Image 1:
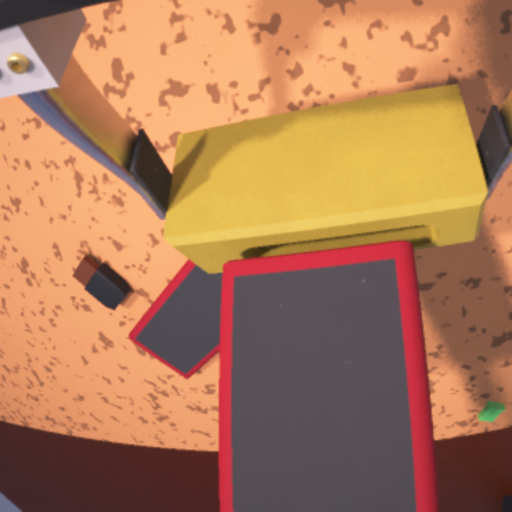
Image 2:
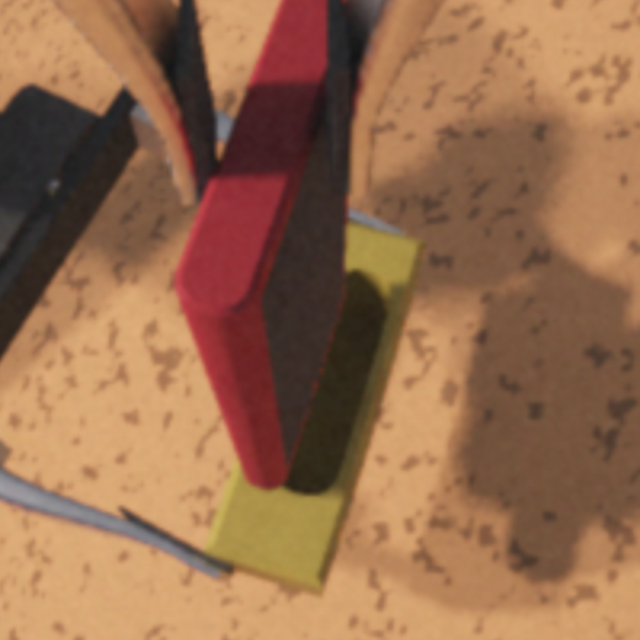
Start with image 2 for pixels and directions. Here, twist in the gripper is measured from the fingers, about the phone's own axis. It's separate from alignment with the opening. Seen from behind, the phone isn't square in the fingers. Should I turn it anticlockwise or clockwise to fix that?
anticlockwise
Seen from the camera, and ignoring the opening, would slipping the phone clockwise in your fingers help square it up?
No
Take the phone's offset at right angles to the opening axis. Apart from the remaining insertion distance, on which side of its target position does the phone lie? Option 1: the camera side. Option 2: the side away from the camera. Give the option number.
1
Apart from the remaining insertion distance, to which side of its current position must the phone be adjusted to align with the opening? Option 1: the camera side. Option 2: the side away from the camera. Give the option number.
2
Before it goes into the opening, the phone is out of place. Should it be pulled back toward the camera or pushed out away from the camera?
Pushed out
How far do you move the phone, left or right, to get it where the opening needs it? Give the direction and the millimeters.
9.0 mm right
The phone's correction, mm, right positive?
9.0 mm
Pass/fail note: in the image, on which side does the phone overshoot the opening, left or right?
Left
